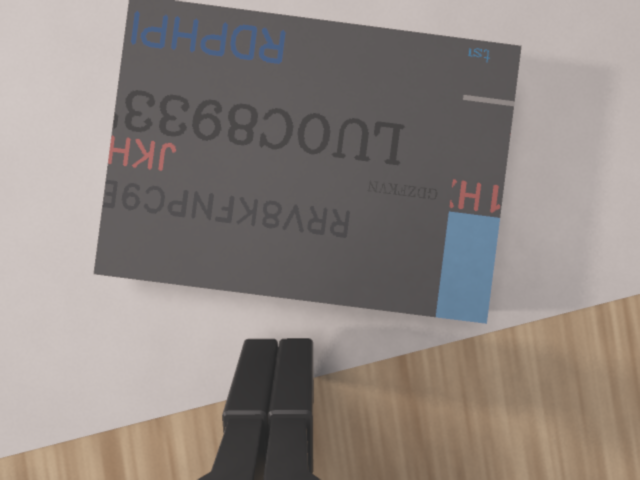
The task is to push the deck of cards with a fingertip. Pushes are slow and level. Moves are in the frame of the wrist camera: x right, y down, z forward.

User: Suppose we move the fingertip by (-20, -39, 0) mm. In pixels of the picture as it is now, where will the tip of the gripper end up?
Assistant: (205, 218)

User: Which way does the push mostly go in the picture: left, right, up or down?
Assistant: up

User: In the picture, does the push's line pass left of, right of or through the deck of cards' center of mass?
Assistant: Left of it

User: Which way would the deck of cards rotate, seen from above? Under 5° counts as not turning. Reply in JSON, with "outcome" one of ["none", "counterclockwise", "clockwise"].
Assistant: {"outcome": "clockwise"}

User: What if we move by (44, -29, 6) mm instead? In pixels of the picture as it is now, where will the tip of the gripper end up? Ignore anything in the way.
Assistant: (438, 255)
